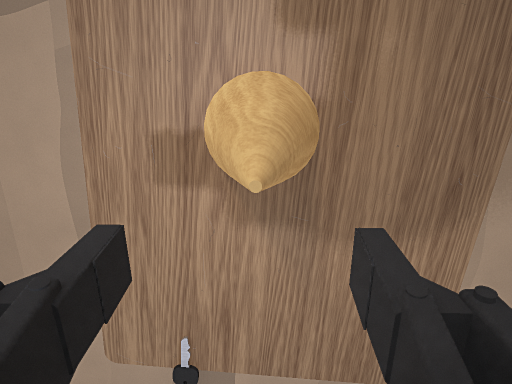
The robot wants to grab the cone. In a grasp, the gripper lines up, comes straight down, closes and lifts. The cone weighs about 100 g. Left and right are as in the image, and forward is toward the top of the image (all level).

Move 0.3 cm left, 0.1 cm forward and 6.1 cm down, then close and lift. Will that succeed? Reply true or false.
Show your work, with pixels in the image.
Open fingertips: (165, 184) and (319, 186)
Their height above the table: 7.9 cm
Way in: clear.
The fingers overlap it by 2.3 cm from their tips.
Width at the pads: 2.0 cm
Once gripped, the pads press on it about 20° from head-on.
Weight: about 100 g
Center of mass: (260, 141), 0.4 cm horizontally from the middle of where it's gripped
The pads can hold that.
Answer: true
